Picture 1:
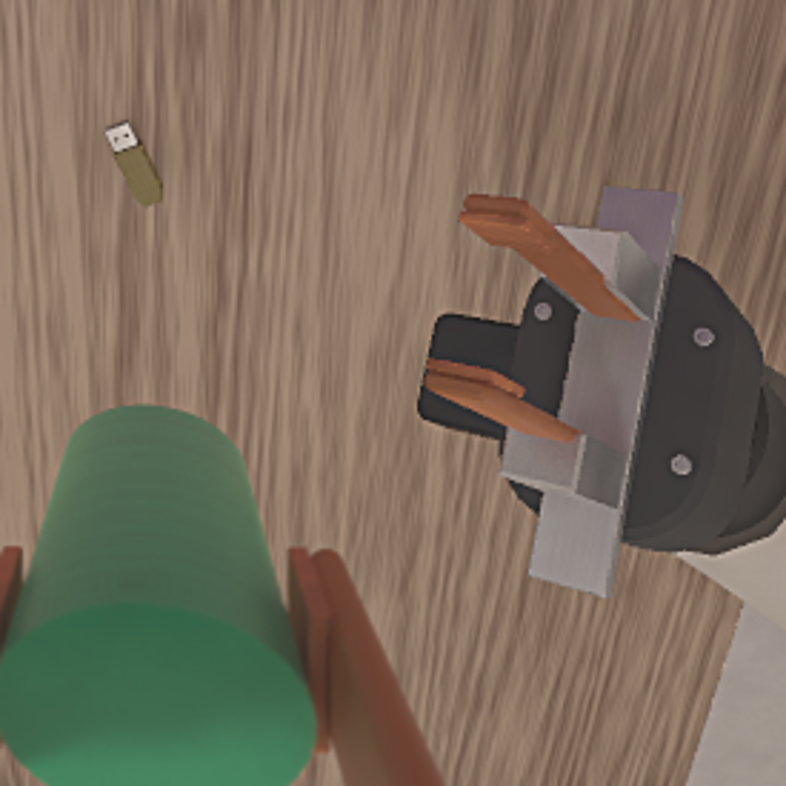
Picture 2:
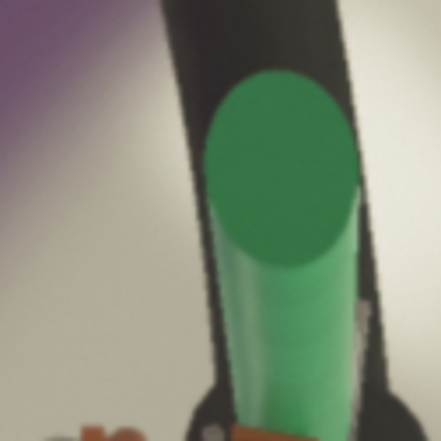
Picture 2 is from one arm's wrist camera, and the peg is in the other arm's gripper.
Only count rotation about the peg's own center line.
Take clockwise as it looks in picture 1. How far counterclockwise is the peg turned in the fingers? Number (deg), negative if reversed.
-10
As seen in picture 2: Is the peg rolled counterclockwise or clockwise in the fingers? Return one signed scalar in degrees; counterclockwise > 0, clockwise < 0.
+10
